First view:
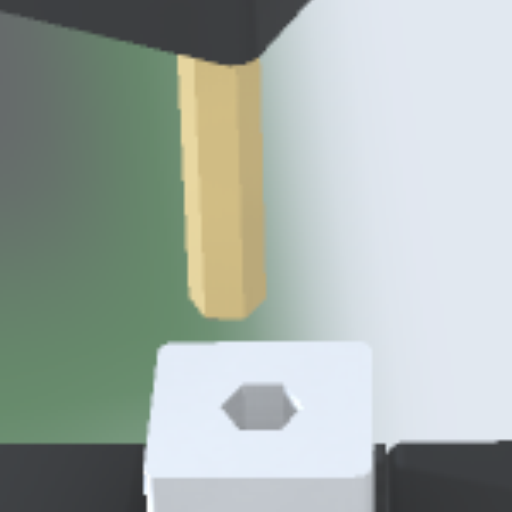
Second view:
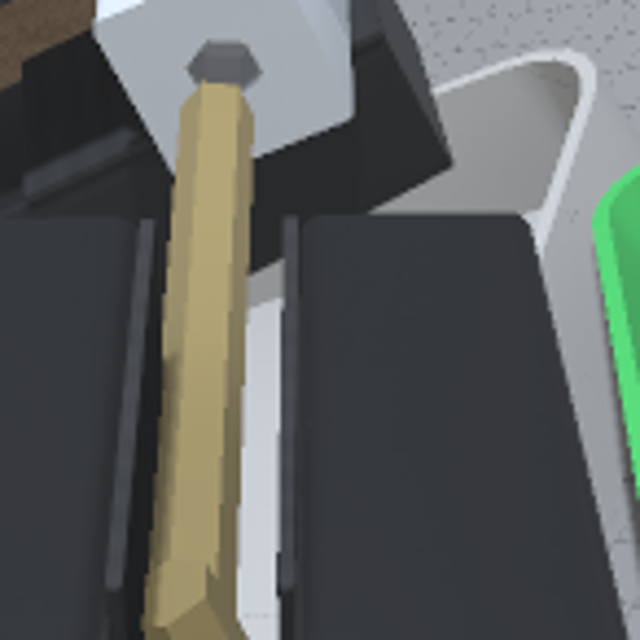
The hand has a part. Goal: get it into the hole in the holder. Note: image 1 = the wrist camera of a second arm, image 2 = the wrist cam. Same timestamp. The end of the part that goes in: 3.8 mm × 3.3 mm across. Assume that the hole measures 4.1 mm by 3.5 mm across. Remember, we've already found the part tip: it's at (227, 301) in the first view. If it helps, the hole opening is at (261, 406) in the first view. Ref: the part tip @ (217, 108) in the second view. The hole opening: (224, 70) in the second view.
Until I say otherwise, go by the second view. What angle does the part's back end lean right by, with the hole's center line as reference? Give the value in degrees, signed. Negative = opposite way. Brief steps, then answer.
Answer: Leading end at (217, 108)
30 mm back along its center line: (194, 506)
If it were straight, that would be at (203, 492)
The difference has a component of 8.4 px left
At about 24.39 px/mm, that's 8.4 / 24.39 = 0.3 mm
Its back end leans asin(0.3 / 30) = 1° that way, so its leading end points right
Answer: -1
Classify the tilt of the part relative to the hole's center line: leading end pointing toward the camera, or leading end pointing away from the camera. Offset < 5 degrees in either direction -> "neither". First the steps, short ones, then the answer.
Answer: If it were straight, the part would be seen about 31° from end-on
It's seen about 33° from end-on
Its back end leans 33 - 31 = 2° away from the camera, so its leading end points toward the camera
Answer: neither
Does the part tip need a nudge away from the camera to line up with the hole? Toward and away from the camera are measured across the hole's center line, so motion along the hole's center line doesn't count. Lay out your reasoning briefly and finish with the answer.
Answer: The second view: leading end at (217, 108), hole at (224, 70)
The first view: leading end at (227, 301), hole at (261, 406)
Let g be the gap along the axis, d the offset away from the second view's camera, and s the offset to the right in the second view
s ≈ -0.3 mm
In the second view it looks 1.9 mm out along the axis: 0.51 g + 0.86 d = 1.9
In the first view it looks 5.2 mm out along the axis: 0.77 g - 0.33 d + 0.54 s = 5.2
Solving: g = 6.3 mm, d = -1.5 mm
Answer: yes
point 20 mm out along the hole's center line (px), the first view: (245, 63)
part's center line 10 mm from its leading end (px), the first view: (221, 130)
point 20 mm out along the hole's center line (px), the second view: (217, 291)
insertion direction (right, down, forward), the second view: [0.02, -0.39, 0.92]
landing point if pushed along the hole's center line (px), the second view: (219, 46)
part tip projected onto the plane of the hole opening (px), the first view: (233, 401)
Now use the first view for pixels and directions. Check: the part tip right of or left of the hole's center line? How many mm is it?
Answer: left, 1.4 mm
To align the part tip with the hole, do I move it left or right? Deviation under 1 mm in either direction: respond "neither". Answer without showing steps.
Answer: right
